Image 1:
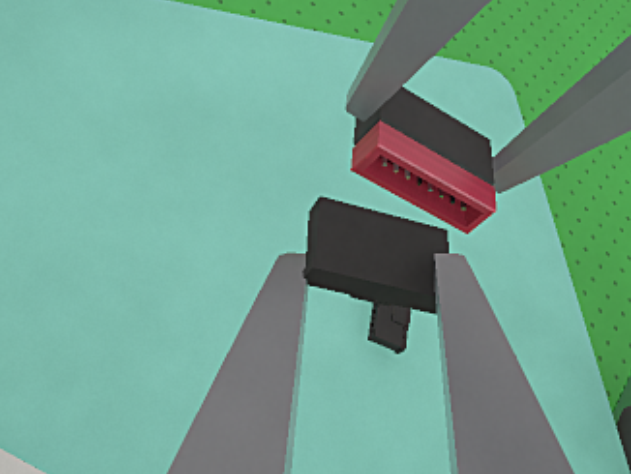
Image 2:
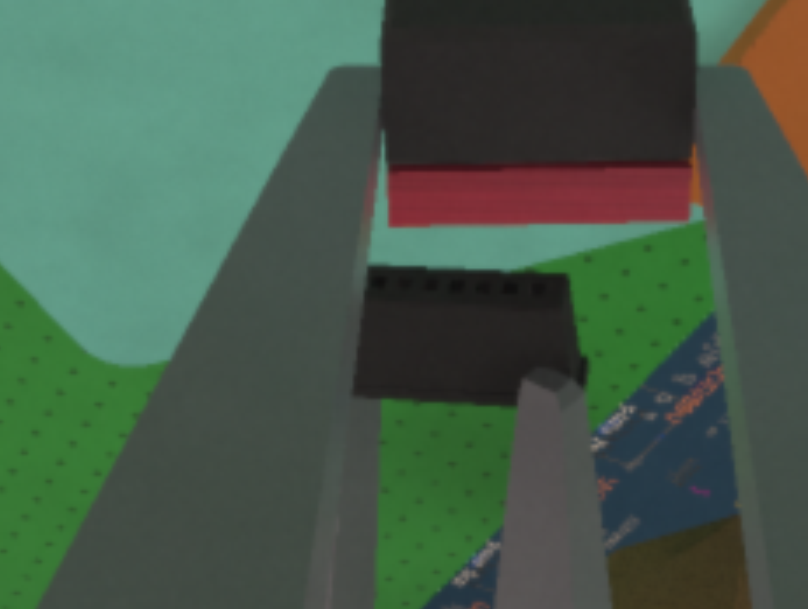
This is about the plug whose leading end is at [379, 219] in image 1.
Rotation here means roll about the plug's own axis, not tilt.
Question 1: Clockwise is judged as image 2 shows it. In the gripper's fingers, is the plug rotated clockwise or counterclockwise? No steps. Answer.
Counterclockwise
